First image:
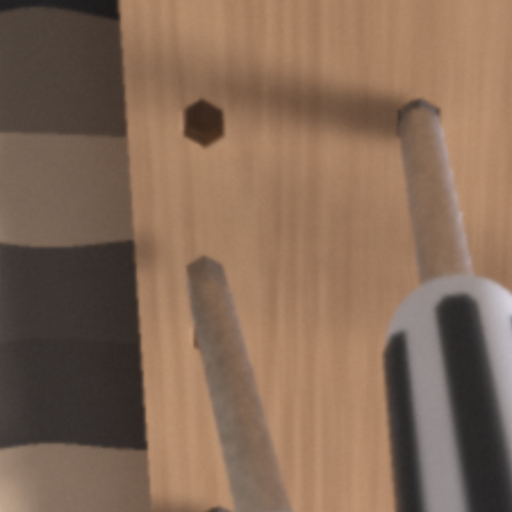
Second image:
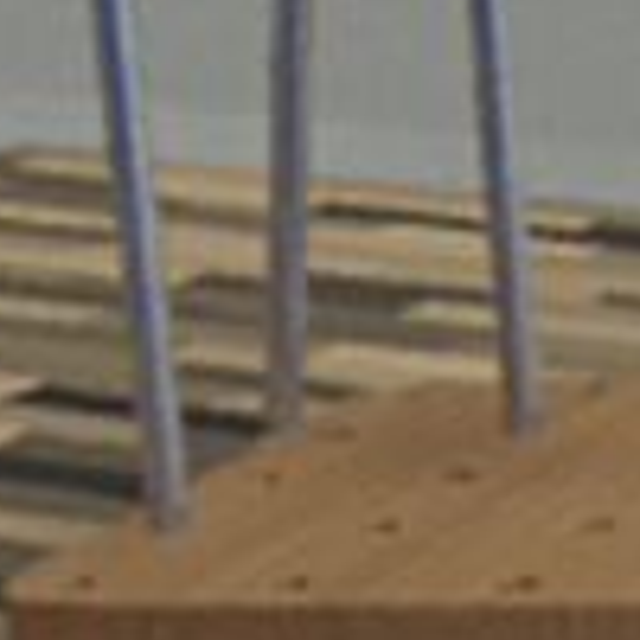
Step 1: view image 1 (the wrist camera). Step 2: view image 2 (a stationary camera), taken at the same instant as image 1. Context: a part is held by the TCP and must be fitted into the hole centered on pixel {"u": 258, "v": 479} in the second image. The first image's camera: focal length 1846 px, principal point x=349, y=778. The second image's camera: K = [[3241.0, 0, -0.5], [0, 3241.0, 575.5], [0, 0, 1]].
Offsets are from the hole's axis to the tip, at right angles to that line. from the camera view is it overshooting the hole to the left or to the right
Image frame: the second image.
to the right
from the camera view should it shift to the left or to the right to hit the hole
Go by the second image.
to the left
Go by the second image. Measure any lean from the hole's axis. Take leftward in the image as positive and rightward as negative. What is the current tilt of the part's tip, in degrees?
6.8°
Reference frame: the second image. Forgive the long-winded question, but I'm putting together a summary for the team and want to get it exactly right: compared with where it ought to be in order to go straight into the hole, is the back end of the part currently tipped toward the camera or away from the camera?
Toward
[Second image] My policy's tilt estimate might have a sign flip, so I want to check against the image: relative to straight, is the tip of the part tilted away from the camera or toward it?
The tip is tilted away from the camera.
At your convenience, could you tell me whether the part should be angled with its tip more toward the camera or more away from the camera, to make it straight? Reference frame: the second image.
Toward
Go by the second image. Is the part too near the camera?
No
